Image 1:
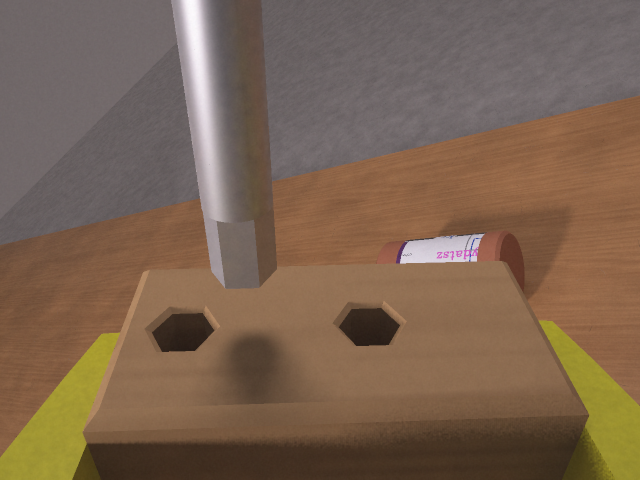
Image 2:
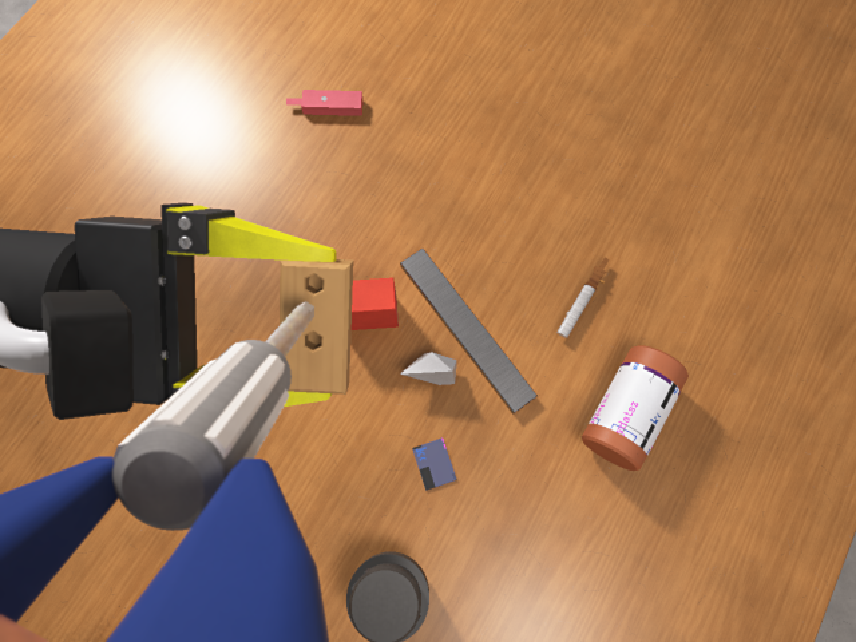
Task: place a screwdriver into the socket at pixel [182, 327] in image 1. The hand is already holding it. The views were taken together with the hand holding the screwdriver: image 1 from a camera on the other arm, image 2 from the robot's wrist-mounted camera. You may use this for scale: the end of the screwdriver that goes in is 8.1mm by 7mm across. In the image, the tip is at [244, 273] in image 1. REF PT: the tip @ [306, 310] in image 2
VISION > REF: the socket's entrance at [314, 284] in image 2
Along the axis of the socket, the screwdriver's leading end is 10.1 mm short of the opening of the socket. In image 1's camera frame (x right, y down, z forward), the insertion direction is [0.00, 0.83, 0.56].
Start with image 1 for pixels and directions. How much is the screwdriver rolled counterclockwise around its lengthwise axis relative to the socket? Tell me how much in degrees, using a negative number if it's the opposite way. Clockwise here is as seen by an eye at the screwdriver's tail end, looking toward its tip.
1
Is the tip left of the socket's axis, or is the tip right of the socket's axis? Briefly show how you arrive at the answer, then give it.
Tip at [244, 273], socket at [182, 327]
Gap along the axis ≈ 10.1 mm
Pushed straight in, it lands at [250, 332]
Its miss has a component of 66.9 px right
Scale that way ≈ 7.52 px/mm
Offset = 66.9 / 7.52 = 8.9 mm
=> Right
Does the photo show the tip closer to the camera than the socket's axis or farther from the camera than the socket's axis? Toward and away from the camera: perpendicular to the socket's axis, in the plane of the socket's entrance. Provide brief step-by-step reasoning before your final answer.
Image 1: tip at [244, 273], socket at [182, 327]
Image 2: tip at [306, 310], socket at [314, 284]
Let g be the gap along the axis, d the offset away from image 1's camera, and s the offset to the right in image 1
s ≈ 8.9 mm
In image 1 it looks 4.9 mm out along the axis: 0.75 g + 0.66 d - 0.05 s = 4.9
In image 2 it looks 10.3 mm out along the axis: 0.24 g - 0.77 d + 0.59 s = 10.3
Solving: g = 10.1 mm, d = -3.4 mm
=> Closer
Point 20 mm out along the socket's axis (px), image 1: [157, 200]
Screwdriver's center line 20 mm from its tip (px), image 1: [229, 120]
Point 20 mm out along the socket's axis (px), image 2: [305, 293]
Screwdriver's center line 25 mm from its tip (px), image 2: [294, 325]
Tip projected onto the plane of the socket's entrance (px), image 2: [310, 305]
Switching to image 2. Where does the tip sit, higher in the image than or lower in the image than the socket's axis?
Lower
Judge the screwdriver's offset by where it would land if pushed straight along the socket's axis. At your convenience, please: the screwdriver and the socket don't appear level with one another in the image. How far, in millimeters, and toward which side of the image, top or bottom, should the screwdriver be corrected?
Toward the top, 9.3 mm
